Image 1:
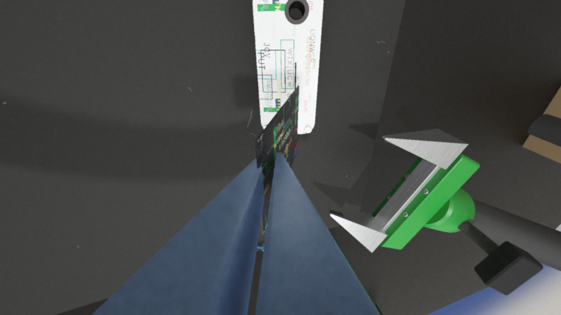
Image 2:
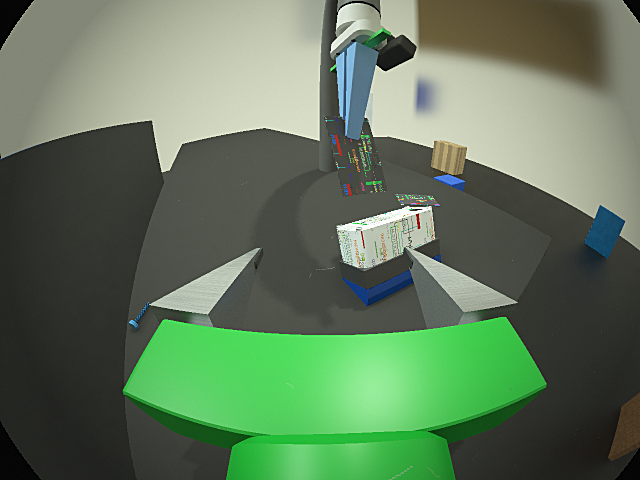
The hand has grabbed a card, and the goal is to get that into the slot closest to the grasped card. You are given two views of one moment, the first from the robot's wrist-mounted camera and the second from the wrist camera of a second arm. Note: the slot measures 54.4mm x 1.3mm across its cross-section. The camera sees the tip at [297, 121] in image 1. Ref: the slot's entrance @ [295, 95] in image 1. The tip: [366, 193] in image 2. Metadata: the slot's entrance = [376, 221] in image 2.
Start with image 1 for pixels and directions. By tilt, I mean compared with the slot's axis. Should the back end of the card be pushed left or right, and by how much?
Right, 10°

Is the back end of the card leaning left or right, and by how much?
Left, 10°

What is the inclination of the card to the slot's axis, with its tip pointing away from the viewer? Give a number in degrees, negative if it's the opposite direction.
3

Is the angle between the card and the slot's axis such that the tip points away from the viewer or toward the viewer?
away

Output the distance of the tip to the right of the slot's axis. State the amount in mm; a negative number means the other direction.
4

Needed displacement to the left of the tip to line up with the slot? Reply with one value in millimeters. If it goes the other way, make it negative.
4

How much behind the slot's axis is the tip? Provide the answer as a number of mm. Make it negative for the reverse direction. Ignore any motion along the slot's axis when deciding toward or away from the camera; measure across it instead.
9

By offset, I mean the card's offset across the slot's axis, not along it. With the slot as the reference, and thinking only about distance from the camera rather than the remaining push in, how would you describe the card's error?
Further from the camera than the target
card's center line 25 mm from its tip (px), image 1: [290, 135]
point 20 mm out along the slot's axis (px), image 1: [294, 104]
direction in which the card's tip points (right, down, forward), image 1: [0.26, -0.49, 0.83]
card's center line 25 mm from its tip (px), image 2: [361, 169]
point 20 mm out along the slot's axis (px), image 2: [373, 202]
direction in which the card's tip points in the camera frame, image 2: [0.22, 0.98, 0.02]
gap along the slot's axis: 31 mm
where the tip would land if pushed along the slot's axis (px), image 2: [372, 223]
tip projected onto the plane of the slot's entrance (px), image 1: [298, 105]

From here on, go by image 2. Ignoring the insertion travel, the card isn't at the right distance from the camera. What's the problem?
It's too close to the camera.

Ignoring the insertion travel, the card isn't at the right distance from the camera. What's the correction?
Move it farther from the camera.

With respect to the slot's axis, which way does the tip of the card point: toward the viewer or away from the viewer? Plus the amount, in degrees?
10 degrees toward

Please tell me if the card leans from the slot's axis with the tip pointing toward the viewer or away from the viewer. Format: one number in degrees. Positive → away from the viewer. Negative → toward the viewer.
-10
